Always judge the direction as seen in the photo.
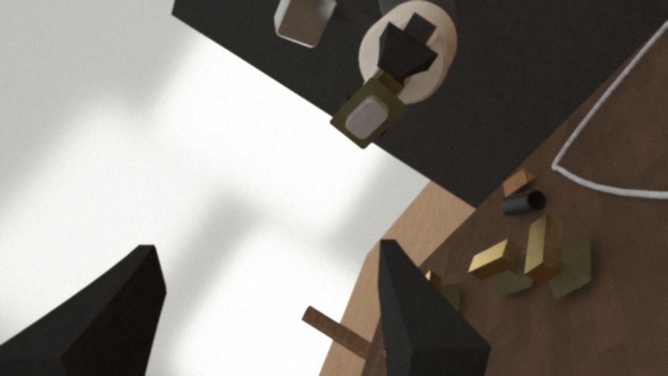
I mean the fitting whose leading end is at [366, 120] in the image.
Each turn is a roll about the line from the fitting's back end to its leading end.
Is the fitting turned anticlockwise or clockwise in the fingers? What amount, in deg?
clockwise, 12°
